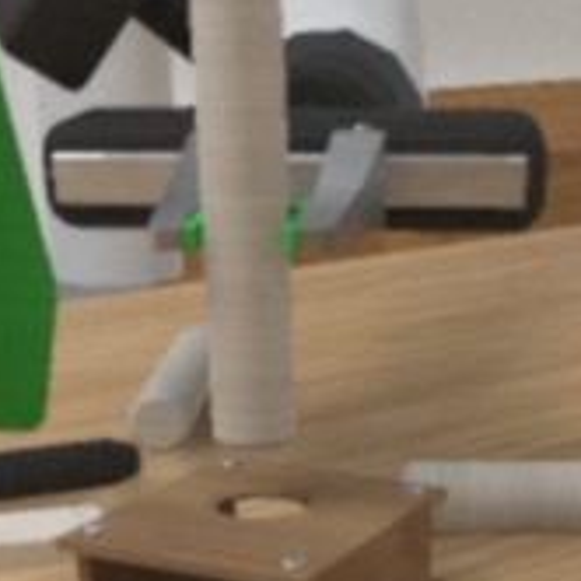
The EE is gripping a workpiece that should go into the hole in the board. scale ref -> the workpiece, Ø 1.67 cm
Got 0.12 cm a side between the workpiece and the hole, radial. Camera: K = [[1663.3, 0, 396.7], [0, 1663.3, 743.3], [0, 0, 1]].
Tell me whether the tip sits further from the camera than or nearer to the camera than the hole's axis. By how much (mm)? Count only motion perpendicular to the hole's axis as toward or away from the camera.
Hard to tell from this view: somewhere between 8.0 mm nearer and 3.0 mm further. A closer look or another angle would help.
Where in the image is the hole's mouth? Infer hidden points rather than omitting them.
(261, 500)
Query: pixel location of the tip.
(255, 441)
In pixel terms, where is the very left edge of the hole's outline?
(214, 501)
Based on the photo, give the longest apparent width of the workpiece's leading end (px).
67 px
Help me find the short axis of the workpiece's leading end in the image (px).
18 px
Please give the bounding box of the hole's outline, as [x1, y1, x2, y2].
[215, 487, 307, 515]
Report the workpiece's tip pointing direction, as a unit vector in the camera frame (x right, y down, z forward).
[0.00, 0.90, 0.43]
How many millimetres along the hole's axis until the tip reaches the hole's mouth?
12.5 mm
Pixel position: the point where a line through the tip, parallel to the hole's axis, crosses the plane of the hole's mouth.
(257, 500)
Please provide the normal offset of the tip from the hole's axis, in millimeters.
0.8 mm
